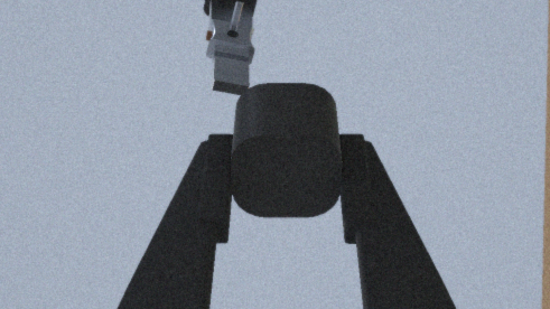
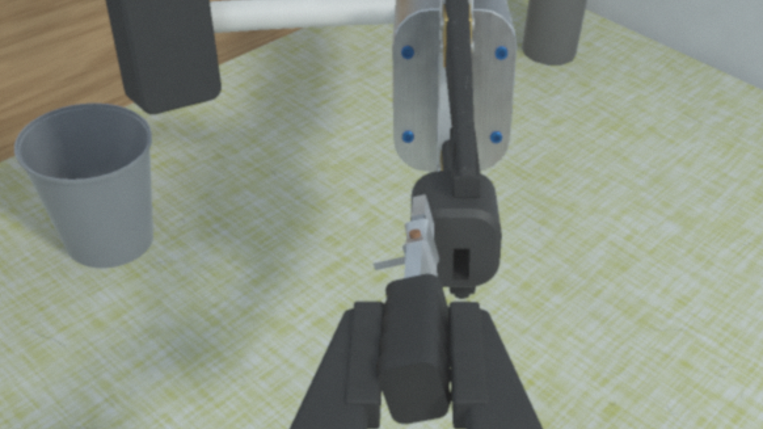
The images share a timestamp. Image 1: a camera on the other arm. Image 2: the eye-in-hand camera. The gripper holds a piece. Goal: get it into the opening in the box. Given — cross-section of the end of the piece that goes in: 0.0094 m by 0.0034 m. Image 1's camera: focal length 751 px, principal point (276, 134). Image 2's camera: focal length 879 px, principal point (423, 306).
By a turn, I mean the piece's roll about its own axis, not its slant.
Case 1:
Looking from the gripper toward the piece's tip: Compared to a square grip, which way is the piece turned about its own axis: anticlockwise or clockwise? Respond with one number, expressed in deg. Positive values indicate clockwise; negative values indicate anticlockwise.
-14.9
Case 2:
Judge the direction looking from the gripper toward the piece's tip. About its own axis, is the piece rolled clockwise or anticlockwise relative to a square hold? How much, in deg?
anticlockwise, 14.9°
